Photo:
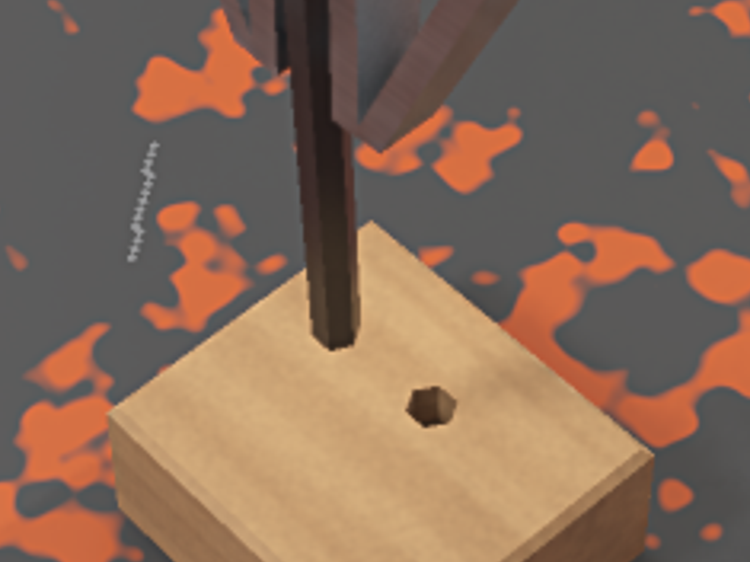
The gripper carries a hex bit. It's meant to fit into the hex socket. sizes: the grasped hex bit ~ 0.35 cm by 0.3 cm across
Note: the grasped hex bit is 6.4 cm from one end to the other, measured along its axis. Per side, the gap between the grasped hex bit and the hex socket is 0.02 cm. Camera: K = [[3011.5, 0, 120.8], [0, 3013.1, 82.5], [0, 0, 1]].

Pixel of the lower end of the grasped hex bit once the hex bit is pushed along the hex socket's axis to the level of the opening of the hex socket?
(339, 444)
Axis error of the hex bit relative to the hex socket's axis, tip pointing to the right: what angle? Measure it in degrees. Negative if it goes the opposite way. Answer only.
1
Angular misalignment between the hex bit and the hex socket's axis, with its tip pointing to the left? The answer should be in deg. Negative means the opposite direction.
-1
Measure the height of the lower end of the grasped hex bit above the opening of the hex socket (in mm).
13.4 mm
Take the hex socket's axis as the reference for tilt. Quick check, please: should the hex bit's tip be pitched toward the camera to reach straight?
Yes
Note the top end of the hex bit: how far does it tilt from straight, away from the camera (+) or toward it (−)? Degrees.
-12°
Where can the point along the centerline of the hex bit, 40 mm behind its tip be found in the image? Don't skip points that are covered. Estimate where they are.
(316, 26)
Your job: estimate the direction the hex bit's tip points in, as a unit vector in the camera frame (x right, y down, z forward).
[0.09, 0.50, 0.86]
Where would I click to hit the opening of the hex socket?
(431, 406)
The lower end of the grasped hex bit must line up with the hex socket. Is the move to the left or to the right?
right
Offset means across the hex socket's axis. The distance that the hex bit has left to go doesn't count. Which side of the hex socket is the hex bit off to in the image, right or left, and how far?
Left, 6.6 mm
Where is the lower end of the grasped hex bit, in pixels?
(336, 330)
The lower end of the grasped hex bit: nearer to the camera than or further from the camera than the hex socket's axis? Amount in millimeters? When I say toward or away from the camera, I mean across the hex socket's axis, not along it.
nearer, 3.3 mm
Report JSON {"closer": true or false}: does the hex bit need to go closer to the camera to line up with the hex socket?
{"closer": false}
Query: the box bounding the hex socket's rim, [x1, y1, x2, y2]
[406, 386, 457, 427]
